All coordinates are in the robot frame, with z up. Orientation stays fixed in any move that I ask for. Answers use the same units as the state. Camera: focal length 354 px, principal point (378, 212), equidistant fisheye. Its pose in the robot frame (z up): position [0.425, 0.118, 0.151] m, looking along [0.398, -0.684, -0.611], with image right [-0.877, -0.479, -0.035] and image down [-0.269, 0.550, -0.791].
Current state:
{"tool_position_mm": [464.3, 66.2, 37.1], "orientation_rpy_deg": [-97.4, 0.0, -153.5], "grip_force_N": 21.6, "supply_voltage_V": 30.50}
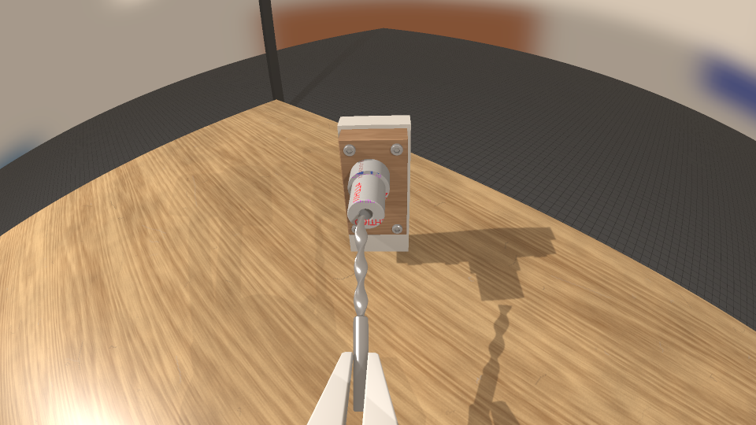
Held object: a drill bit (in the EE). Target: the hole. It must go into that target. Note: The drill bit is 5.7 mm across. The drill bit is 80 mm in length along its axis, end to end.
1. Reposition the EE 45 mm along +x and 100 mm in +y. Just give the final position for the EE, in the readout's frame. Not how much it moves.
[509.3, 166.2, 37.1]
